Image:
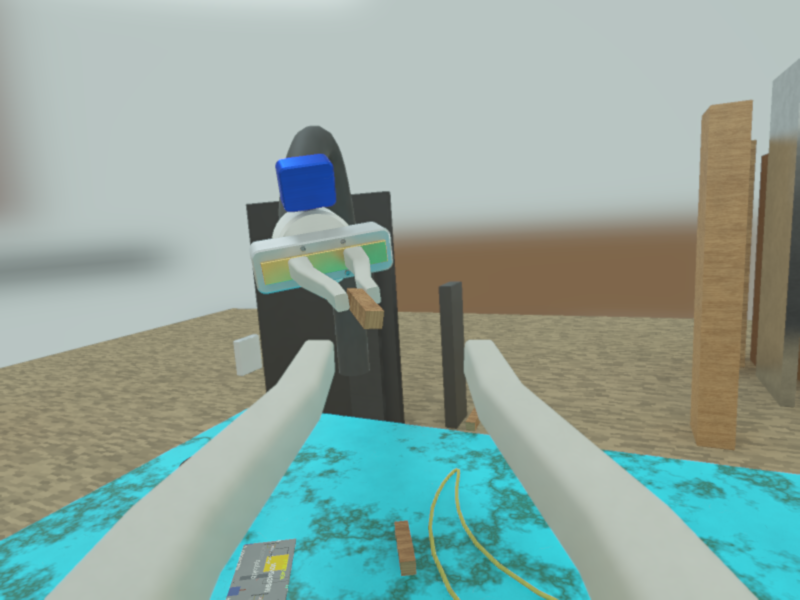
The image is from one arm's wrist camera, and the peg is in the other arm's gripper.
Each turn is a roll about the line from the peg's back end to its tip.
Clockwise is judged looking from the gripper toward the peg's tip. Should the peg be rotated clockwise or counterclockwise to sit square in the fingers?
clockwise
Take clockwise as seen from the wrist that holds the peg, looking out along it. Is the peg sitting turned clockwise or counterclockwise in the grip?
counterclockwise
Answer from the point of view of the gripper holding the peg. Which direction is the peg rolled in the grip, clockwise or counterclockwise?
counterclockwise
